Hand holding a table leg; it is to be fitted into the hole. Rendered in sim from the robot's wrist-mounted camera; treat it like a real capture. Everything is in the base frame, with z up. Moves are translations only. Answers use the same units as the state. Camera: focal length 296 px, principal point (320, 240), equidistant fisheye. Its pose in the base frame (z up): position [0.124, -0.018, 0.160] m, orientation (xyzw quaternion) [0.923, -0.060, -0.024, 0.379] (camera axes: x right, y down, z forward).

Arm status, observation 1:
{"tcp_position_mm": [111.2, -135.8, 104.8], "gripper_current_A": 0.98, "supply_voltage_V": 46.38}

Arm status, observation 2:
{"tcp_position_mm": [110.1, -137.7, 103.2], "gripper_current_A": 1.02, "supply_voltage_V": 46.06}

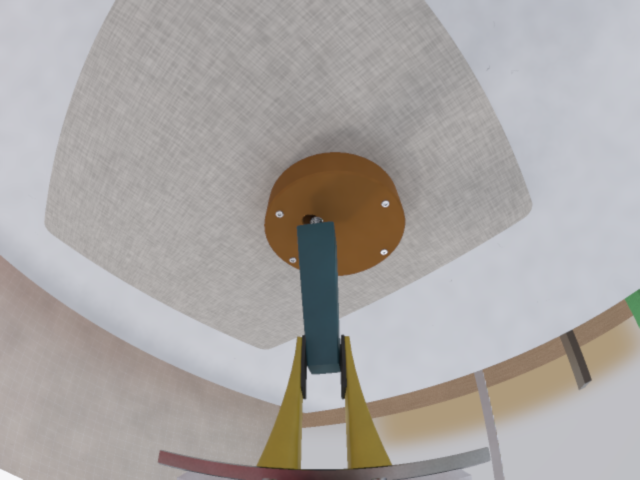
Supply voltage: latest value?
46.06 V
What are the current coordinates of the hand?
[110.1, -137.7, 103.2]
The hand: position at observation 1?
[111.2, -135.8, 104.8]
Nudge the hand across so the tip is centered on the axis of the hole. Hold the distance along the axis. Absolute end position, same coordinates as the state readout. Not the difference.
[106.3, -137.1, 103.2]
